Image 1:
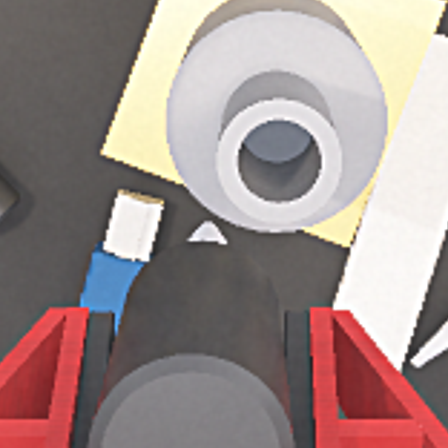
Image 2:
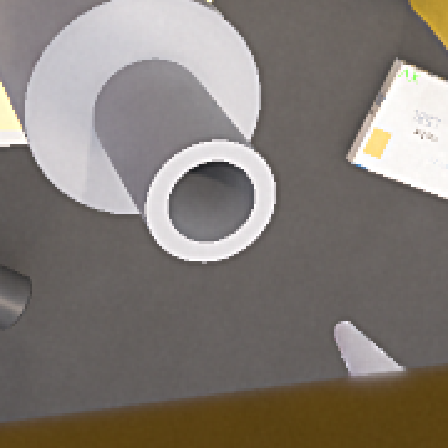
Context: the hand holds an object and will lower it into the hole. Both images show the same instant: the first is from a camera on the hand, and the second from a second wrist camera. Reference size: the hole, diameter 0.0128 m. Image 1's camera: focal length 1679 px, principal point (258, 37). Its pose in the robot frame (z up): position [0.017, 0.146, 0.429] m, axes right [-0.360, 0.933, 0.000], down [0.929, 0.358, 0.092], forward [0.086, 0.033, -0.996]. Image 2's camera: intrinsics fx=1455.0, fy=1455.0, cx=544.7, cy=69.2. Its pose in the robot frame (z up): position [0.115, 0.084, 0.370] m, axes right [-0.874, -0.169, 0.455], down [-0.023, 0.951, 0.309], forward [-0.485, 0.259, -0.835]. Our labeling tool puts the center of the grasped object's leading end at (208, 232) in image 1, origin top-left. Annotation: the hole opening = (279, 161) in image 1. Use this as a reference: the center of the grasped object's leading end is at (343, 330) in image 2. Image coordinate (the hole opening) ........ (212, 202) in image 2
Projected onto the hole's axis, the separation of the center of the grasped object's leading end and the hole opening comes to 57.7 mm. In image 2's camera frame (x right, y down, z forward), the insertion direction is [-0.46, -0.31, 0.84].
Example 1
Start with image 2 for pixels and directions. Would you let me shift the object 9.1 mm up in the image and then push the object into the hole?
No. That move goes the wrong way. Move the object 9.1 mm down in the image. Then guide it straight in.
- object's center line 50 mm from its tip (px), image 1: (199, 352)
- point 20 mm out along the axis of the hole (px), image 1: (281, 185)
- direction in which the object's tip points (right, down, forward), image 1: [-0.01, -0.09, 1.00]
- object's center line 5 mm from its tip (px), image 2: (359, 352)
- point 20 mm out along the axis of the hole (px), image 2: (251, 259)
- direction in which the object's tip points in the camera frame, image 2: [-0.46, -0.32, 0.83]
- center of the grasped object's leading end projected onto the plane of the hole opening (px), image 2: (205, 144)
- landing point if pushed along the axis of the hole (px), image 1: (219, 152)
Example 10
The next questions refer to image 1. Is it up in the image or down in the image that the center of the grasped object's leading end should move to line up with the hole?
down
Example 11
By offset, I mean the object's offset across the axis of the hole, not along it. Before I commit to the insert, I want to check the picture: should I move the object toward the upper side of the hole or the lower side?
Move it toward the lower side in the picture.
